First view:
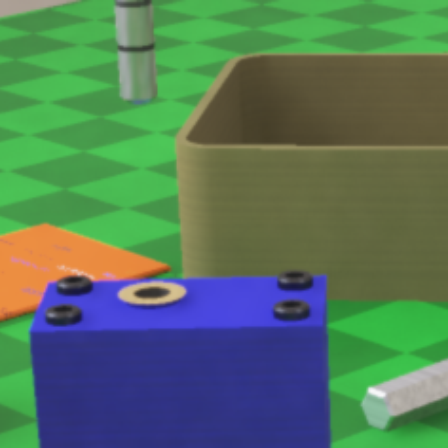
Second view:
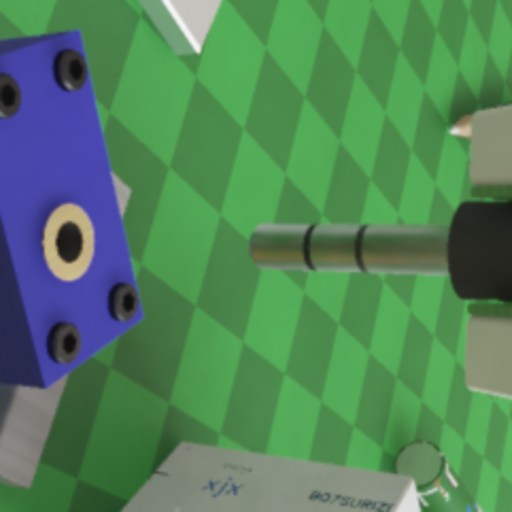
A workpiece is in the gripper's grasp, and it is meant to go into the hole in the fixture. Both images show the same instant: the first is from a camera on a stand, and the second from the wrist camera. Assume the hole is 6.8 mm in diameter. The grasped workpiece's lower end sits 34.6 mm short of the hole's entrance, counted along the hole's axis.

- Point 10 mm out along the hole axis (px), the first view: (148, 239)
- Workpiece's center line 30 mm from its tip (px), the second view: (465, 250)
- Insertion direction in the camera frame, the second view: [-0.82, -0.02, 0.57]
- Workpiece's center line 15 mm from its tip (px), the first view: (134, 12)

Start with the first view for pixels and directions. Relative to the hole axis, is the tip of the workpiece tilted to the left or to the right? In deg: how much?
0°
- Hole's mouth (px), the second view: (69, 242)
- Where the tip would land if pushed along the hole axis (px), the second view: (69, 242)
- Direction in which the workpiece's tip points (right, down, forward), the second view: [-0.82, -0.02, 0.57]
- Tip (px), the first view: (139, 100)
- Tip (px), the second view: (256, 246)
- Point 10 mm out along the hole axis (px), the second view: (118, 243)
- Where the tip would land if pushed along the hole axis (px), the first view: (152, 293)
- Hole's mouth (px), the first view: (152, 293)
